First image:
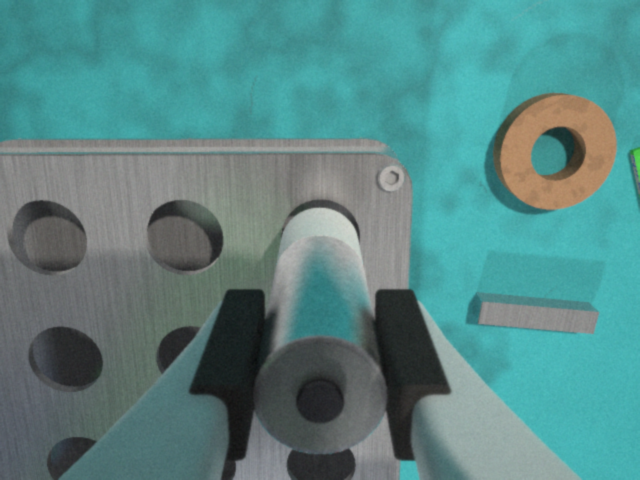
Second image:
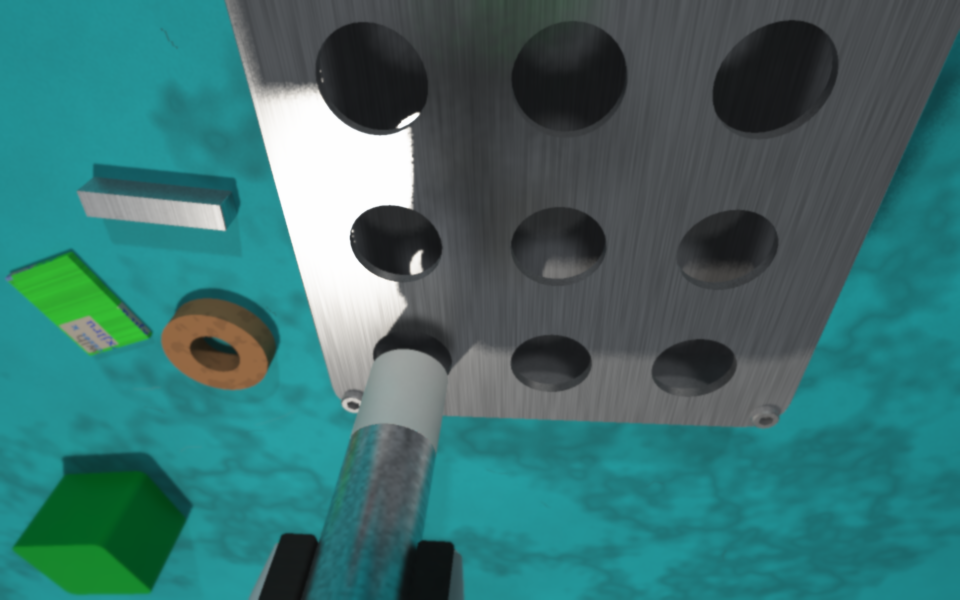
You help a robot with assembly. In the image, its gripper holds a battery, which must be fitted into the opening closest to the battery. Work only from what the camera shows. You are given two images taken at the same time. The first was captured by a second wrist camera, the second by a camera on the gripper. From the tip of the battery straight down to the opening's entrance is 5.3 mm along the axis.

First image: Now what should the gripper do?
It's lined up and straight, so slide it straight in.
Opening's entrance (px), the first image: (320, 237)
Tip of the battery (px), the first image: (319, 244)
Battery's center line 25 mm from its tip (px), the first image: (319, 284)
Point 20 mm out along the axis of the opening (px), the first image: (320, 266)
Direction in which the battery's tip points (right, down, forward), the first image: [0.00, -0.31, 0.95]
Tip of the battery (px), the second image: (409, 375)
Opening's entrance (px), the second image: (412, 360)
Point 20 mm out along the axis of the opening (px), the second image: (397, 425)
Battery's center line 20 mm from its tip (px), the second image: (393, 445)
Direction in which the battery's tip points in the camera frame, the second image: [0.07, -0.64, 0.76]
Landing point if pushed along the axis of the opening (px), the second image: (413, 360)
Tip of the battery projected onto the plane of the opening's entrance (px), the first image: (319, 237)
